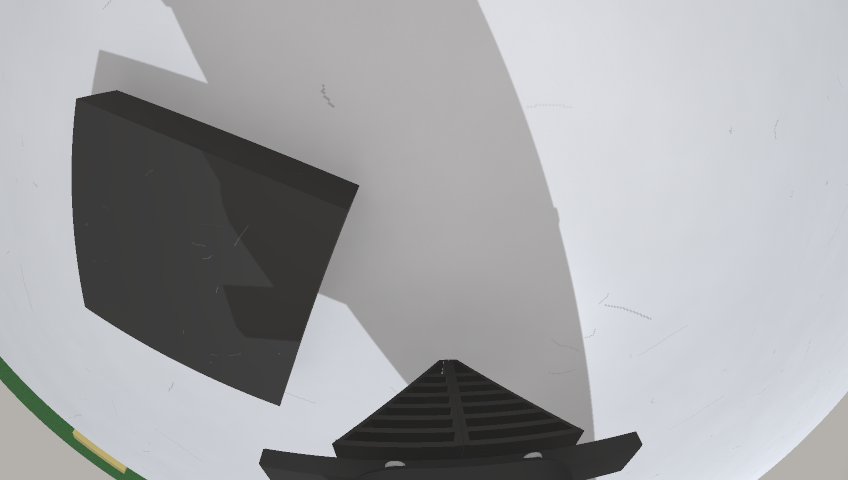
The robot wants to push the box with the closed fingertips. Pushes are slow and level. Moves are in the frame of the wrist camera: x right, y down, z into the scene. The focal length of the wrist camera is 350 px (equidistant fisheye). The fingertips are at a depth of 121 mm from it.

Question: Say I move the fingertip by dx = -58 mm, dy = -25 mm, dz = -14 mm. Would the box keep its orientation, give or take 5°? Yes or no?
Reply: Yes
